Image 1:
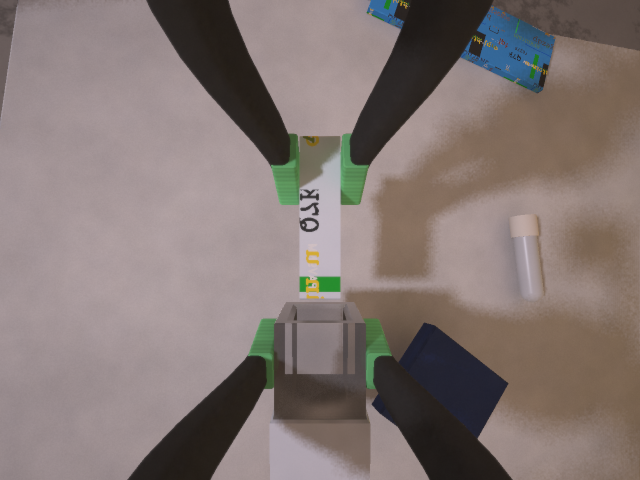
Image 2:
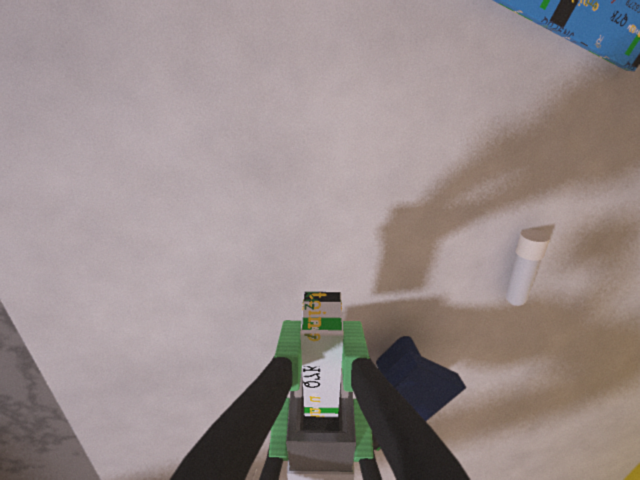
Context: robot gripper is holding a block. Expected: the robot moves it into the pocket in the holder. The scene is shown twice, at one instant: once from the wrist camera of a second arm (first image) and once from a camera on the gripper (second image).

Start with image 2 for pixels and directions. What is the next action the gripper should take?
It's lined up and straight, so slide it straight in.
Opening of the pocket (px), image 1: (319, 311)
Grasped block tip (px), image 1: (319, 294)
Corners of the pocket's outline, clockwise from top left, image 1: (297, 304), (342, 304), (347, 319), (292, 319)
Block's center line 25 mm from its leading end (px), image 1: (319, 239)
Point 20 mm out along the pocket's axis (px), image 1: (319, 266)
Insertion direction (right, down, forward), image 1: [0.00, 1.00, 0.01]
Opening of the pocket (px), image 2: (321, 401)
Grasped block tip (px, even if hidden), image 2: (321, 394)
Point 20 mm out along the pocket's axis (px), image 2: (321, 381)
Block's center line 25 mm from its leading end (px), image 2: (321, 368)
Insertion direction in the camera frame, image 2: [0.00, 0.79, 0.61]
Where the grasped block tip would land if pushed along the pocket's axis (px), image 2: (321, 401)
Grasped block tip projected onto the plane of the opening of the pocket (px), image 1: (319, 311)
